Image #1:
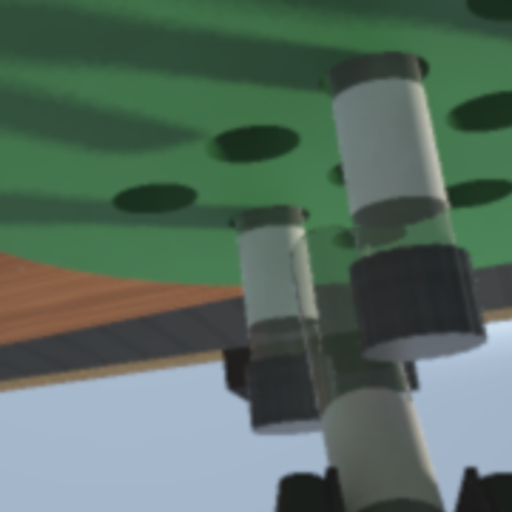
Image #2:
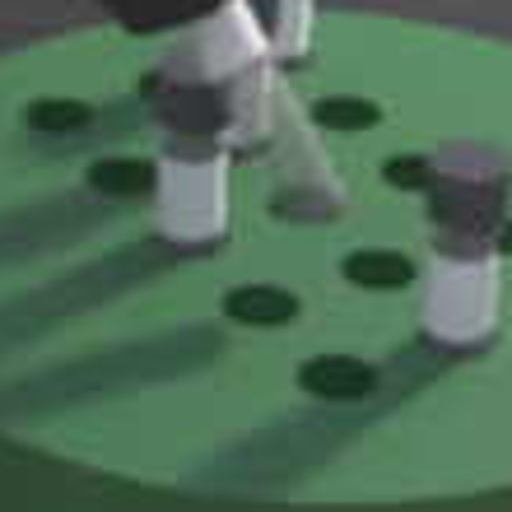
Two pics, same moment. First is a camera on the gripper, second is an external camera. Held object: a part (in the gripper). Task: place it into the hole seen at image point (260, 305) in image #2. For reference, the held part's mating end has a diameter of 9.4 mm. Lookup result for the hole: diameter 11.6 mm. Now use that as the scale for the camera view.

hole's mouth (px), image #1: (252, 144)
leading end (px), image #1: (328, 253)
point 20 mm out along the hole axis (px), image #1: (273, 309)
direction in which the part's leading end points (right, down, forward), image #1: [0.00, -0.53, 0.85]
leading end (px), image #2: (318, 211)
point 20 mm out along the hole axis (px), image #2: (266, 183)
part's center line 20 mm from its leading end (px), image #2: (253, 92)
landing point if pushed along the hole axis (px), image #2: (314, 286)
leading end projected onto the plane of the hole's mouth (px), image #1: (313, 156)
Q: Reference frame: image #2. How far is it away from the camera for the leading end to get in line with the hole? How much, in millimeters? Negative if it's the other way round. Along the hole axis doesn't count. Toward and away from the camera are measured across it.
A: -5.7
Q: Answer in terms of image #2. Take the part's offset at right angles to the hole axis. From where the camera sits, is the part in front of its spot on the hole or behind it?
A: behind
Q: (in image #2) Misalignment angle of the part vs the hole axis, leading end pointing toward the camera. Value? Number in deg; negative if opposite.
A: +10
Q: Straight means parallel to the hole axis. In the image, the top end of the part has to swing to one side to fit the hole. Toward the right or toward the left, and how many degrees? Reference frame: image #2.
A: Toward the right, 30°
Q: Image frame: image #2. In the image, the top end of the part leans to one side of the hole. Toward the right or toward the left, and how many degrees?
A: Toward the left, 30°
